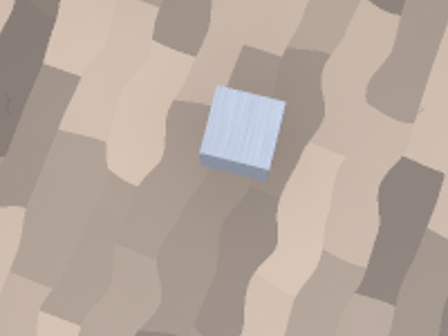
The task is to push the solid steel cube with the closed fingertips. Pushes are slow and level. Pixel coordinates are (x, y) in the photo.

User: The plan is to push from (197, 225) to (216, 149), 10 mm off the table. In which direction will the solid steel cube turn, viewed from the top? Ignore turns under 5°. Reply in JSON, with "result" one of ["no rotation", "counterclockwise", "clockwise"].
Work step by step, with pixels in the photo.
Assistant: In the photo, it goes mostly up.
The center of mass is at (242, 134).
The push's line passes left of the center of mass.
Pushing up, left of the center of mass, turns it clockwise.
Answer: {"result": "clockwise"}
